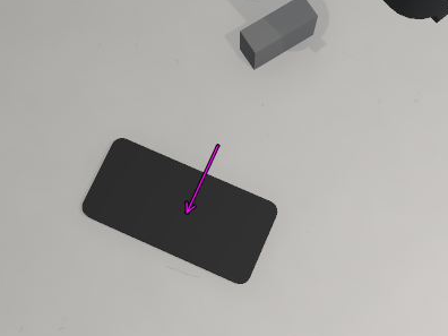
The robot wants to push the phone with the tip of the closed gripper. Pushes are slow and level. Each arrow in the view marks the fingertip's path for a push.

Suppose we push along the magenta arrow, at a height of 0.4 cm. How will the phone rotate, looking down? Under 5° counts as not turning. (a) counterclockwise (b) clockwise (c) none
b
